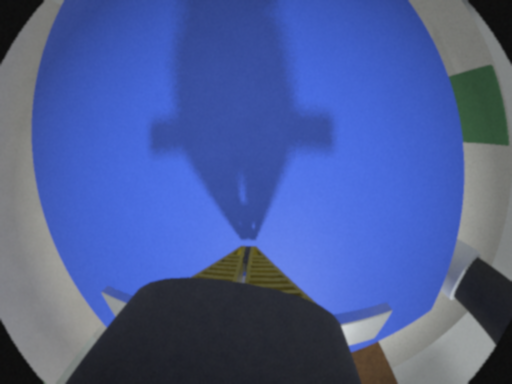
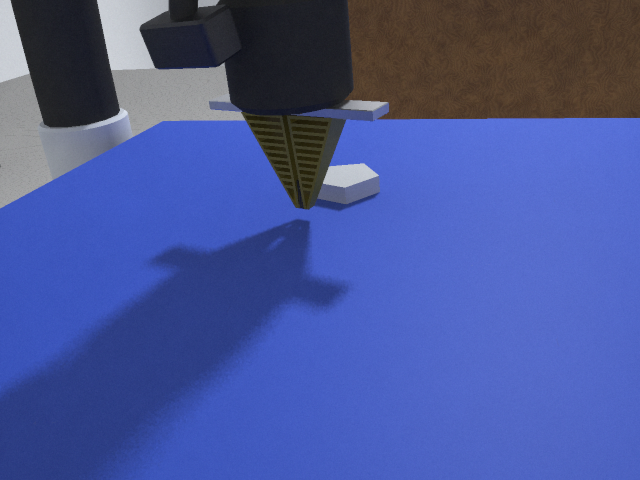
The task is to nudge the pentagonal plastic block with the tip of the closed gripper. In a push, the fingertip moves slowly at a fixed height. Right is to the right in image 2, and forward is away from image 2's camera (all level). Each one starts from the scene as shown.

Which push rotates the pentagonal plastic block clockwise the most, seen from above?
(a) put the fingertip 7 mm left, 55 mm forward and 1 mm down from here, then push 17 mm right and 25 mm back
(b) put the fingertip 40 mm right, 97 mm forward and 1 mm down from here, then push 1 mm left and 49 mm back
(b)

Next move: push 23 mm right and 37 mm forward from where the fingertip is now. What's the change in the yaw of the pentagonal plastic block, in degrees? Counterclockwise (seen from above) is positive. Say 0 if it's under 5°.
0

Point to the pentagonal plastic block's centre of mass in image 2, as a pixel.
[344, 182]
